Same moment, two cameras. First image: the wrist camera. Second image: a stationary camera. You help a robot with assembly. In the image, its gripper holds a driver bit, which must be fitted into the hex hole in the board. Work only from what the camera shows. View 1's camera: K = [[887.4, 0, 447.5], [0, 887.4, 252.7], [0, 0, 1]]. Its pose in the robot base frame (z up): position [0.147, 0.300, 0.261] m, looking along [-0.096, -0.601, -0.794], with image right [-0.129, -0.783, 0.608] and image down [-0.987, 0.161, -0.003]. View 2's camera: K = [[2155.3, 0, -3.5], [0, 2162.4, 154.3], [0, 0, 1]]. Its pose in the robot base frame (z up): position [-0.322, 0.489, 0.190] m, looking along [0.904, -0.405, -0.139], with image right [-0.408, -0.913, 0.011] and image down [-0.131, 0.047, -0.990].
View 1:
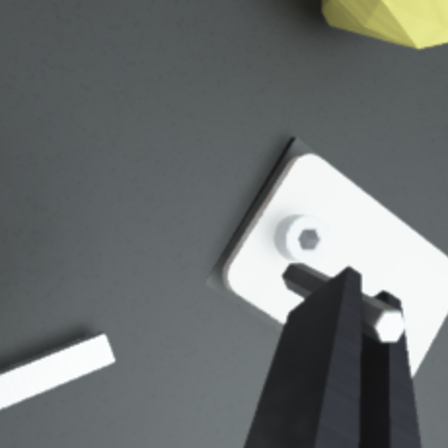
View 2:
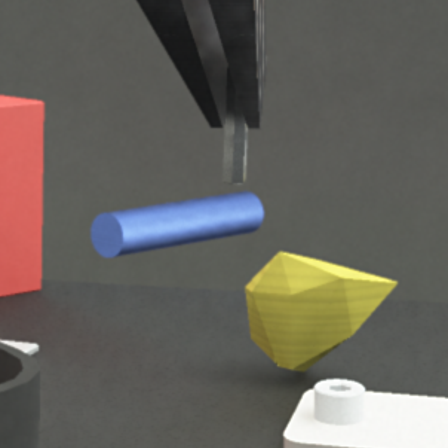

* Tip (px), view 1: [294, 275]
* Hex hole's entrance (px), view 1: [309, 239]
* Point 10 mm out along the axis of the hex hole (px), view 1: [326, 241]
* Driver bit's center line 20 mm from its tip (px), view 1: [341, 300]
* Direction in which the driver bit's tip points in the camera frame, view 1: [-0.55, -0.20, 0.81]
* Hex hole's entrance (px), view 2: [339, 387]
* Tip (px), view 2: [233, 181]
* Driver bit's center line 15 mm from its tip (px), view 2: [236, 123]
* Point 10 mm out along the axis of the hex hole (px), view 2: [340, 349]
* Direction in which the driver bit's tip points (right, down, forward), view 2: [0.00, 0.94, 0.34]
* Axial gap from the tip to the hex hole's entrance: 57.1 mm
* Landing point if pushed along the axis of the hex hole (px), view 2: [231, 403]
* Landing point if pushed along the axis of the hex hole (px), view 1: [192, 255]
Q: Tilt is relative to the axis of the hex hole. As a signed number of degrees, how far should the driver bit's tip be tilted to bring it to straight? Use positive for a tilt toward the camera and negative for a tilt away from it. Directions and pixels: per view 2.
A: +7°
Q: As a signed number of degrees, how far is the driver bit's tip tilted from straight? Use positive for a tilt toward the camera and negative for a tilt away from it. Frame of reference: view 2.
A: -7°
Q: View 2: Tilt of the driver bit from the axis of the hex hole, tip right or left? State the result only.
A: Left
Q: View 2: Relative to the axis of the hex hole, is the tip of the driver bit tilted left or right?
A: Left
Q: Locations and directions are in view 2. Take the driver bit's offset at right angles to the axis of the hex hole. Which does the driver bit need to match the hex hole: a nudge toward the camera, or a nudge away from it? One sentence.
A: It needs a nudge away from the camera.
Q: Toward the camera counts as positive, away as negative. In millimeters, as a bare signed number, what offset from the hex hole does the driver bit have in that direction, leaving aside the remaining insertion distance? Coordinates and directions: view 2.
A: 15.7
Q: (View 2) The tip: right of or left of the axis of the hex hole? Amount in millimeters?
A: 27.0 mm left
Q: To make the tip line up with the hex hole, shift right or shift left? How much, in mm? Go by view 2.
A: 27.0 mm right
